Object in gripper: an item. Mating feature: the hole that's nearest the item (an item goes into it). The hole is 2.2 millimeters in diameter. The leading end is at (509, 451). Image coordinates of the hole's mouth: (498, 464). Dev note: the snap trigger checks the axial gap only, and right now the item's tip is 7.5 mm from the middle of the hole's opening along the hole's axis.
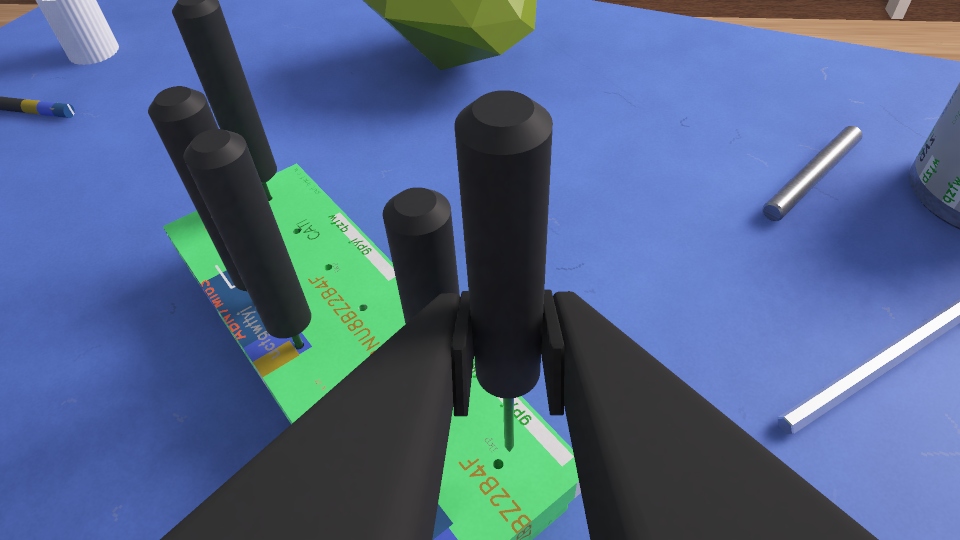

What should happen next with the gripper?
Move the item 2.3 mm to the left and 0.9 mm away from the viewer. Then guide it straight in.
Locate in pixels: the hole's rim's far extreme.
(498, 459)
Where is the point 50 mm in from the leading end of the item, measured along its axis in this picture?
(506, 289)
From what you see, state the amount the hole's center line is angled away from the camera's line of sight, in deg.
24.8°
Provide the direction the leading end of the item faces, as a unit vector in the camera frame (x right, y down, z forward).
[0.04, 0.67, 0.74]
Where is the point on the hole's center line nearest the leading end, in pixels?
(497, 447)
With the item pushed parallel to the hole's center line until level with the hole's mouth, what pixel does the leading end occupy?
(509, 468)
